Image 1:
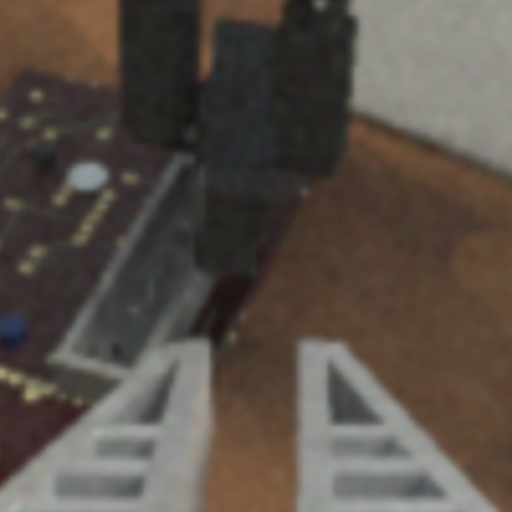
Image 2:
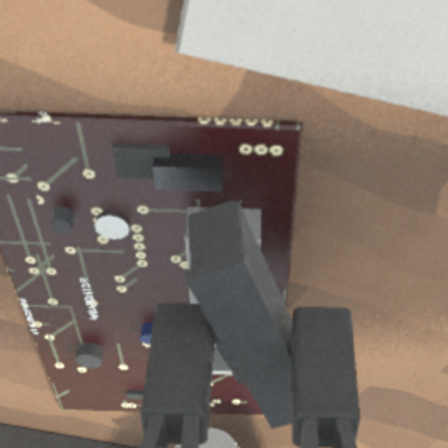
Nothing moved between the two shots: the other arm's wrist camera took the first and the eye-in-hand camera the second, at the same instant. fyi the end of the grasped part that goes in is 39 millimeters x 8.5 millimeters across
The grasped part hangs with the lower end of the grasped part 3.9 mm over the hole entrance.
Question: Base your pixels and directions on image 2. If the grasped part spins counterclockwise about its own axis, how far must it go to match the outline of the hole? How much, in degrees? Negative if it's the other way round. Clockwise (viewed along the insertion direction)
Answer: -20
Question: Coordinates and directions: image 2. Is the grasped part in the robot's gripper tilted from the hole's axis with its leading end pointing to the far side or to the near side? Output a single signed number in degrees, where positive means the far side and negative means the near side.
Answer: 7
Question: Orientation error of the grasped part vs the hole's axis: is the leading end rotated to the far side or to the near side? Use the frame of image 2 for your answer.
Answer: far side
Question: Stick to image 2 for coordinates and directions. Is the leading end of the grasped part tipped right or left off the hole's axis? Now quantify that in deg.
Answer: 6° left
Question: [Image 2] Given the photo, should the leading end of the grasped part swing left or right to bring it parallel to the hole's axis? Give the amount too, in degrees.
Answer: 6° right
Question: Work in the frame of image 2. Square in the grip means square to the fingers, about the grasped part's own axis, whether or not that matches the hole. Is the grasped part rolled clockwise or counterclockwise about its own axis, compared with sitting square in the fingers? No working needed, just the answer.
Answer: counterclockwise
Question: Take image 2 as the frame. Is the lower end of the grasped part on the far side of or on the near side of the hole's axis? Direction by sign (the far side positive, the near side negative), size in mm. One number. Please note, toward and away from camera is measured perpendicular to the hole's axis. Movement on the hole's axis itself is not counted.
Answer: -13.7
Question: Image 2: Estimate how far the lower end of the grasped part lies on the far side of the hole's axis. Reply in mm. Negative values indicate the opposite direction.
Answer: -13.7
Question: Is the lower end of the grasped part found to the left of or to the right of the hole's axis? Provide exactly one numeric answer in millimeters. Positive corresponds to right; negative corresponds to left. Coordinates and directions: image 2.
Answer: 4.8
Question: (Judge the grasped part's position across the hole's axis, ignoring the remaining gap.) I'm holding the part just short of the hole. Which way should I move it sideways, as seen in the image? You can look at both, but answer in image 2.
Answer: Left.
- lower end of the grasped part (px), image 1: [228, 185]
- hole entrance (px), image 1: [159, 259]
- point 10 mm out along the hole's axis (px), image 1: [155, 208]
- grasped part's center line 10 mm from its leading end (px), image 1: [236, 130]
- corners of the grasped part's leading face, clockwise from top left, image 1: [204, 102], [259, 109], [255, 280], [192, 273]
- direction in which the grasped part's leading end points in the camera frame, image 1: [-0.15, 0.78, 0.60]
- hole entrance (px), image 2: [224, 315]
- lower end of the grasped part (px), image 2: [252, 288]
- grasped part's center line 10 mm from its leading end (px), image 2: [257, 331]
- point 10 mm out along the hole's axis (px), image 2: [222, 360]
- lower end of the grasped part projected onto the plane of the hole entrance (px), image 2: [252, 271]
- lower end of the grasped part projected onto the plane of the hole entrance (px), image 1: [228, 204]
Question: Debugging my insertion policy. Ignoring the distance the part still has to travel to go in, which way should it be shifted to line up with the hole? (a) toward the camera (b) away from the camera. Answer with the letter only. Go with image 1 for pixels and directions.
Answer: a
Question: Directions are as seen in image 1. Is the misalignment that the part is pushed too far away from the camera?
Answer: Yes
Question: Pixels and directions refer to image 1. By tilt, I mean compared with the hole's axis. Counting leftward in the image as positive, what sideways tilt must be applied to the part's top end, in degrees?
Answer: 8°
